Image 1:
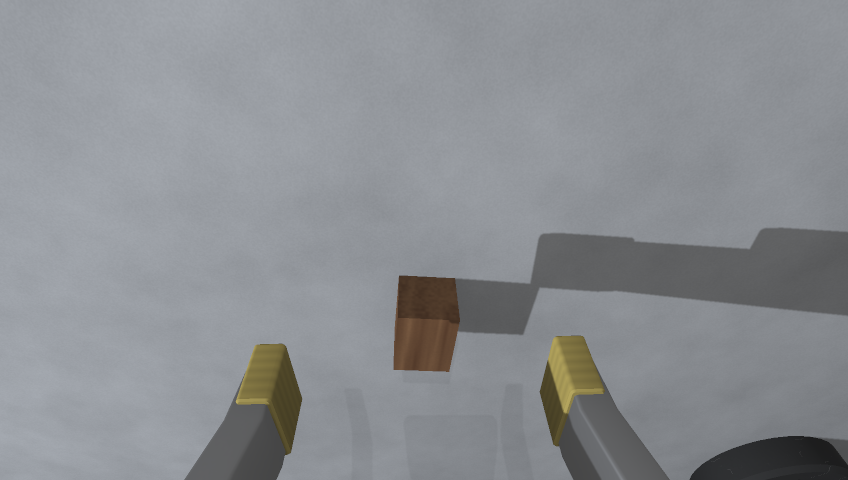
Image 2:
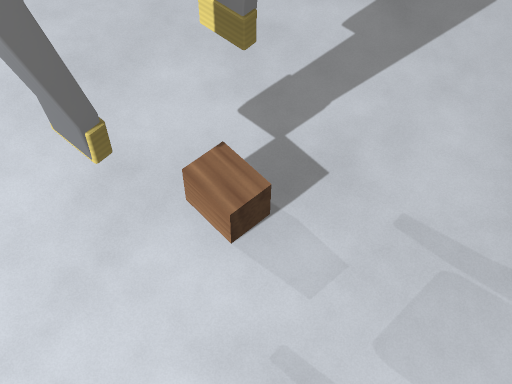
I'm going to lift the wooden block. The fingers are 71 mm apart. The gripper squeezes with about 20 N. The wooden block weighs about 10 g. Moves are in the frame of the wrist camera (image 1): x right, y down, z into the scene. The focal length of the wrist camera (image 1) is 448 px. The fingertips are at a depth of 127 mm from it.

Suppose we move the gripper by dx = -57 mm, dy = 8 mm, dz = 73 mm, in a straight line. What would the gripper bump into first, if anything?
The wooden block
